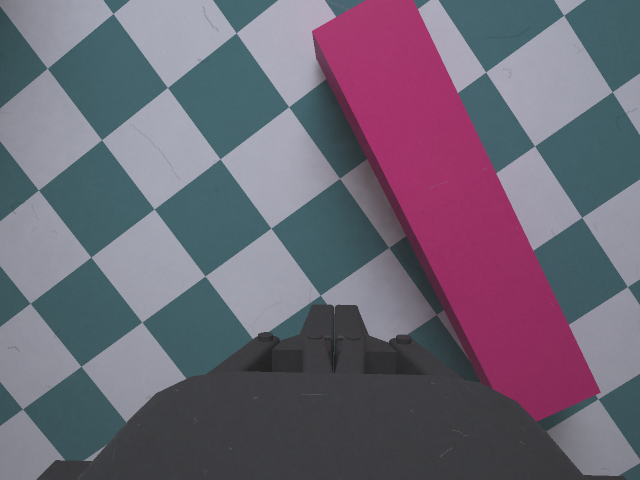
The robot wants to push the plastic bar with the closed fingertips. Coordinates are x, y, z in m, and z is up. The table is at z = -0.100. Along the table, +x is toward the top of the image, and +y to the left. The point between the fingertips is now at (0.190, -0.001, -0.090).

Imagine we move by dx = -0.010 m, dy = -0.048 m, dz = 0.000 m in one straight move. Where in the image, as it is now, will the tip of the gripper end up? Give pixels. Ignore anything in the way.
(453, 351)

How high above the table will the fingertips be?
0.010 m

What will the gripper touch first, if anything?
The plastic bar
